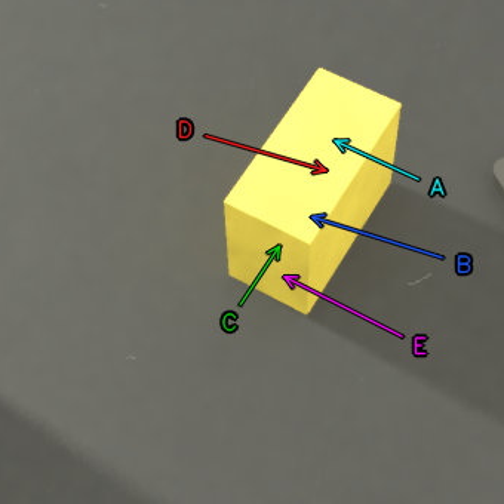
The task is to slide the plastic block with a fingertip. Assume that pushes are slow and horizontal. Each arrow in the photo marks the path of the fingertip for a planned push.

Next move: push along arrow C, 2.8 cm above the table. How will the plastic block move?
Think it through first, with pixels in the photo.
The push goes from (240, 304) to (279, 246).
In the photo, it goes mostly up.
The center of mass is at (313, 191). Projected to the push's height, it's at (313, 197).
The push's line passes through the center of mass.
Pushing up, through the center of mass, slides it with almost no turn.
Answer: It slides along with almost no turn.
